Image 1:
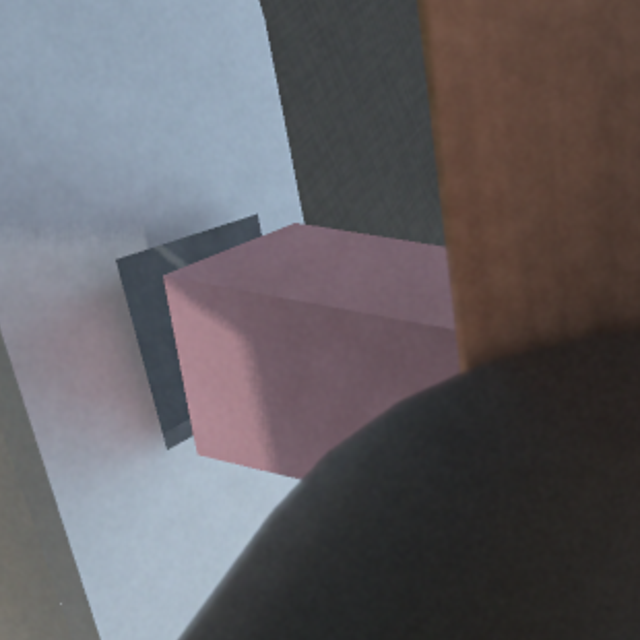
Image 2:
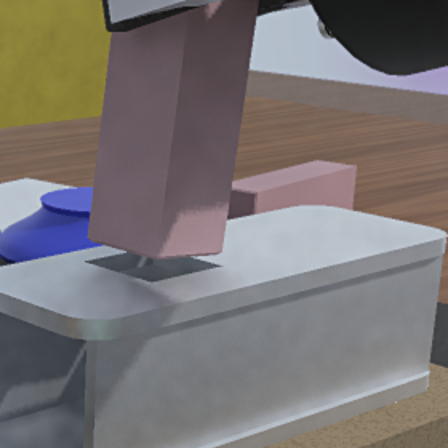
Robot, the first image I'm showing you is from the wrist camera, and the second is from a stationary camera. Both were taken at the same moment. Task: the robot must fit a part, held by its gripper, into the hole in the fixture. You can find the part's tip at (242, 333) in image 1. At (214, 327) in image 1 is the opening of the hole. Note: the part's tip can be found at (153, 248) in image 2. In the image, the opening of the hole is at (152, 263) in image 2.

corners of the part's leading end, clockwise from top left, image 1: (164, 279), (285, 230), (305, 377), (195, 444)
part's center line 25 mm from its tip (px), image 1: (427, 370)
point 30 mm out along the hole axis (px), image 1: (435, 342)
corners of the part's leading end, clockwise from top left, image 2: (91, 241), (152, 237), (216, 254), (155, 259)
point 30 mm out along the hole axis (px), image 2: (158, 130)
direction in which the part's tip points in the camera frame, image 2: [-0.08, 0.95, 0.29]
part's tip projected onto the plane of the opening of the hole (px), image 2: (153, 262)
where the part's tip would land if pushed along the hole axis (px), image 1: (219, 332)

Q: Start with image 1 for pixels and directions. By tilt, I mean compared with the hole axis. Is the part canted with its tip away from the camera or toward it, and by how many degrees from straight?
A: Tip toward the camera, 2°

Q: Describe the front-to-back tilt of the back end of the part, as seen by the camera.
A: Leaning away from the camera

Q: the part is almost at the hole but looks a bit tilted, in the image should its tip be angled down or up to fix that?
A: its tip should be angled down.

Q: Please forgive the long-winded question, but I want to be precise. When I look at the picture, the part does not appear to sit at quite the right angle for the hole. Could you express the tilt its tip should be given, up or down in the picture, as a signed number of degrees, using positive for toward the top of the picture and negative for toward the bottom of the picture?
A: -6°

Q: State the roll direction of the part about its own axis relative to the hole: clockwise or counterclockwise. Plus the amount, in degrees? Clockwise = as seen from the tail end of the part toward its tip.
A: counterclockwise, 2°

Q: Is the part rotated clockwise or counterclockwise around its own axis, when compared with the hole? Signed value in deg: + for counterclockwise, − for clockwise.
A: 2

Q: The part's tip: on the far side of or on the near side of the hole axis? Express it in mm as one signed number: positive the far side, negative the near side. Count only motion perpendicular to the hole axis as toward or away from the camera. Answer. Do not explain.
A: 0.9

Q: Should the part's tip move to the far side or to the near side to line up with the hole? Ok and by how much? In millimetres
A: near side, 0.9 mm

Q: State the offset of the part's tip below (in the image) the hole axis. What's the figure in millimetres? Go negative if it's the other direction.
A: 0.5

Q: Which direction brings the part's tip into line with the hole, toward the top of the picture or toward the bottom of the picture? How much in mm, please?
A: up, 0.5 mm
